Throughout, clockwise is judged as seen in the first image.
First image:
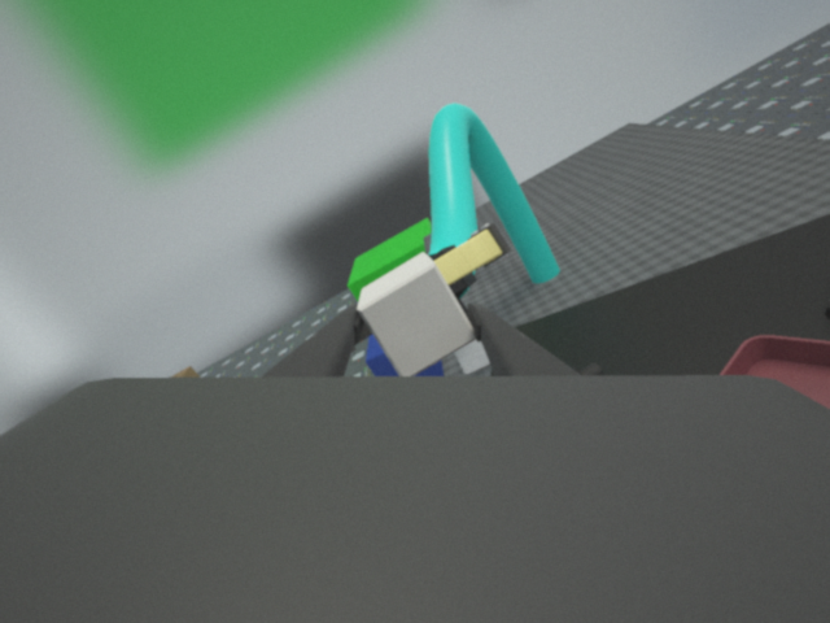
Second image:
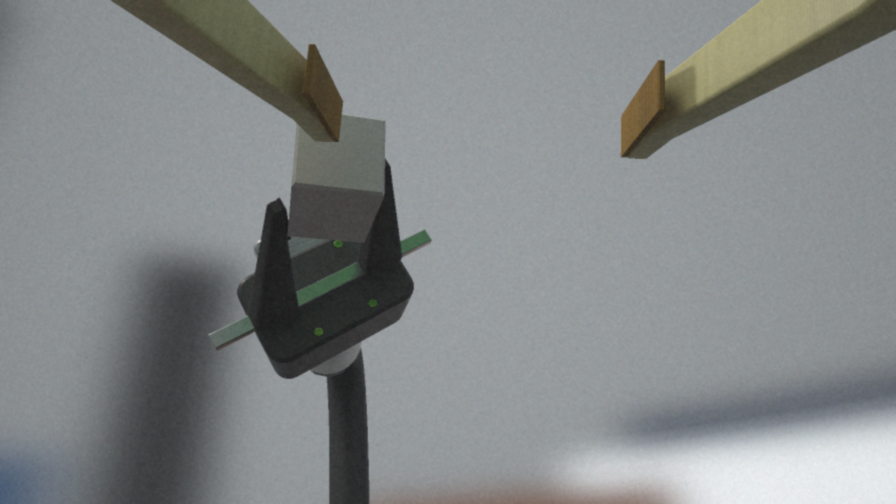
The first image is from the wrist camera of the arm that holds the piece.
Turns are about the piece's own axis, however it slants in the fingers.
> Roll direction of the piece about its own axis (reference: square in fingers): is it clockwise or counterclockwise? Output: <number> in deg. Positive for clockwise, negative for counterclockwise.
-31

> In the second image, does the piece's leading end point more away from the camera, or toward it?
toward

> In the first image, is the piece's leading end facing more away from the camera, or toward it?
away
